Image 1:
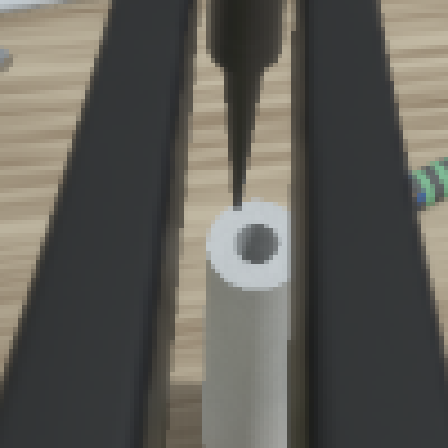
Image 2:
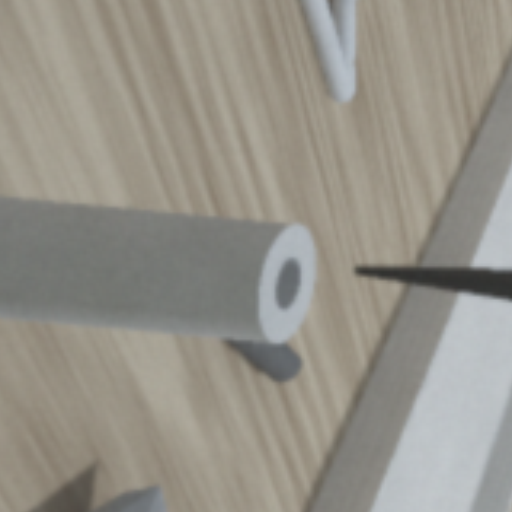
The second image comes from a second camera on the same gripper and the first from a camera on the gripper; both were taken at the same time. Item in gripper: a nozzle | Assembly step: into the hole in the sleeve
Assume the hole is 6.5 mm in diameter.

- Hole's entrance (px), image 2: (288, 283)
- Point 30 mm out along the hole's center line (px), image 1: (265, 101)

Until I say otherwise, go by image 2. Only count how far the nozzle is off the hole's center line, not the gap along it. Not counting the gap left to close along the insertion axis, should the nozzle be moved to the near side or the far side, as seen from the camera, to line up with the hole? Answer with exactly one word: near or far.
far

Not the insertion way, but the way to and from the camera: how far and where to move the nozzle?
2 mm farther from the camera

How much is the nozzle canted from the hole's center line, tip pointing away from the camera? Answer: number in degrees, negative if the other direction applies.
0
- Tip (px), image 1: (237, 206)
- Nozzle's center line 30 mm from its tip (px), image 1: (244, 57)
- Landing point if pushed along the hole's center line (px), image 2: (284, 263)
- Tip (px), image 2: (355, 270)
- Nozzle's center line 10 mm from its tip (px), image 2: (440, 278)
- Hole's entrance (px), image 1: (256, 243)
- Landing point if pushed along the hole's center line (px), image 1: (235, 243)
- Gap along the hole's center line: 8 mm
